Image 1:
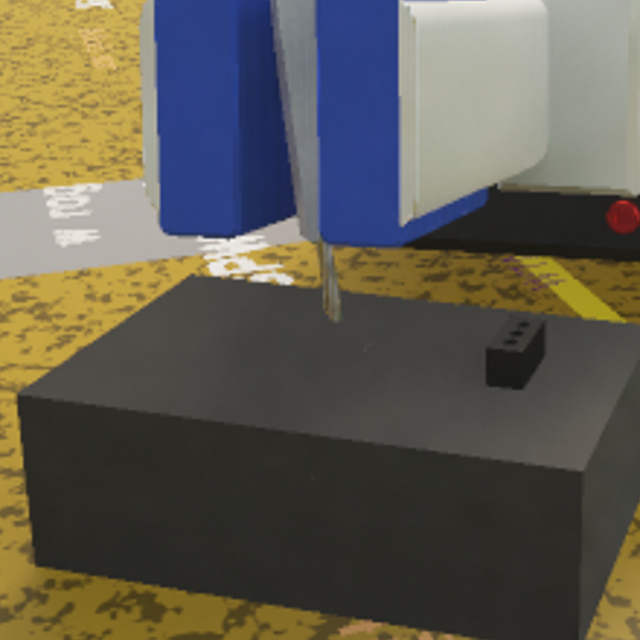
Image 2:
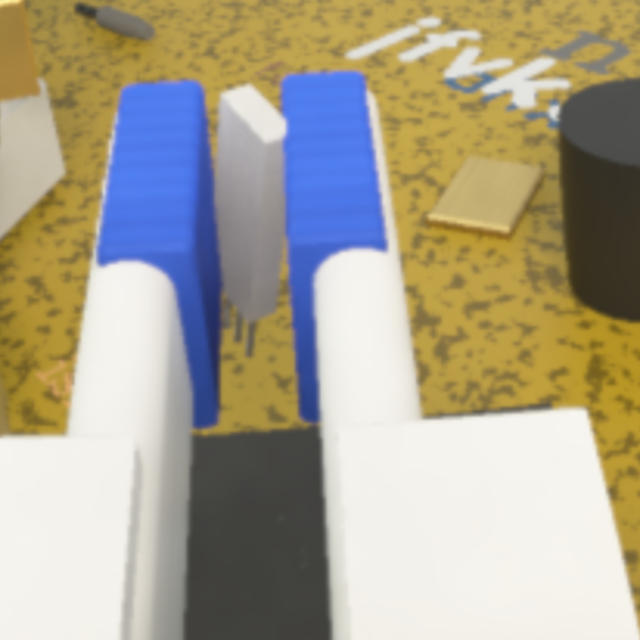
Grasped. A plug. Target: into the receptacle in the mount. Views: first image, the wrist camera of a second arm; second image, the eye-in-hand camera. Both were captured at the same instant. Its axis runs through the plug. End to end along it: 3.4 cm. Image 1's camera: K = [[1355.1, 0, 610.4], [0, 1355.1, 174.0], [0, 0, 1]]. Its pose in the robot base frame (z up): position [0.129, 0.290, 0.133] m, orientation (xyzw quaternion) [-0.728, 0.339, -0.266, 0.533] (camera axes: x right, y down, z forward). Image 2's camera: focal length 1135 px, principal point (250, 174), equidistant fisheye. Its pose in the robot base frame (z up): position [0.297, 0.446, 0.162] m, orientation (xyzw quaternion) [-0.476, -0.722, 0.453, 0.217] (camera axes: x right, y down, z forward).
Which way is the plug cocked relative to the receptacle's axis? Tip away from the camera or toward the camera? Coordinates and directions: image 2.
Away
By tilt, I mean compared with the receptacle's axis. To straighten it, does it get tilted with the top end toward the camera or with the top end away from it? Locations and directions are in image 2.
Top away
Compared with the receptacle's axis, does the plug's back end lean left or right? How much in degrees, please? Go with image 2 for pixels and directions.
Right, 8°
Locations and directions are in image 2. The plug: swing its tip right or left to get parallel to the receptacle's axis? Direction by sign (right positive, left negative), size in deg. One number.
8
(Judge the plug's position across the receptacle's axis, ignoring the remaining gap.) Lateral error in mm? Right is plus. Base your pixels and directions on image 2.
16.4 mm
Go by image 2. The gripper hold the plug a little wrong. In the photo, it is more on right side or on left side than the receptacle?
Right side
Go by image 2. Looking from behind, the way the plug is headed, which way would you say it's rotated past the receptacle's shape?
Counterclockwise.
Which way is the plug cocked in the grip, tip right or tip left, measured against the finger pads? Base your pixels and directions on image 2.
Left
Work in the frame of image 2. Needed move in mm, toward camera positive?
18.2 mm
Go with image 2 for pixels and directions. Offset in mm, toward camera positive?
-18.2 mm
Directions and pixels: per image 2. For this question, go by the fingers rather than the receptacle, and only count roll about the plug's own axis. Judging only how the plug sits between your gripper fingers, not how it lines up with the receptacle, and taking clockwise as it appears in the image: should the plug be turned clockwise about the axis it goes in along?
Yes
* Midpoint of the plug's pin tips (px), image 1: (333, 316)
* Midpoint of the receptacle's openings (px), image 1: (516, 333)
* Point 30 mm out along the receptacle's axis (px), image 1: (517, 72)
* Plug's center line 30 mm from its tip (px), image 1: (292, 10)
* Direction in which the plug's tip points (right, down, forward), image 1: [0.12, 0.99, 0.08]
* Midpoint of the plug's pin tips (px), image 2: (237, 340)
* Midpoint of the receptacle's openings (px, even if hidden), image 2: (130, 532)
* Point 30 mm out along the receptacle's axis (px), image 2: (72, 316)
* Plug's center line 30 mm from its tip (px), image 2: (255, 140)
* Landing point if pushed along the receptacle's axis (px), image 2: (247, 398)
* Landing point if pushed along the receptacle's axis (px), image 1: (336, 401)
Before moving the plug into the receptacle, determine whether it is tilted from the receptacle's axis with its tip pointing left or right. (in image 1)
Right
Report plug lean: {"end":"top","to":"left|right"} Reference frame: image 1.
{"end":"top","to":"left"}
